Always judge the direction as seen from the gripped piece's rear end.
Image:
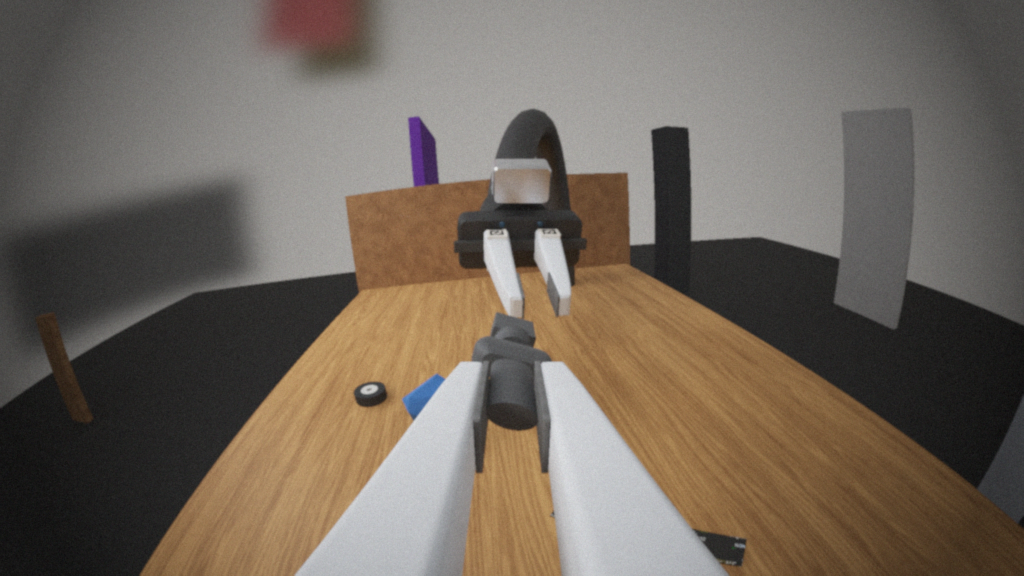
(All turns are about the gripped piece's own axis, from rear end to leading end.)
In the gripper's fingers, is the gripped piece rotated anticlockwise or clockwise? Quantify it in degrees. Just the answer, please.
Clockwise, 16°
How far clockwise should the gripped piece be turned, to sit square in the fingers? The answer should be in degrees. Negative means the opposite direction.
-16
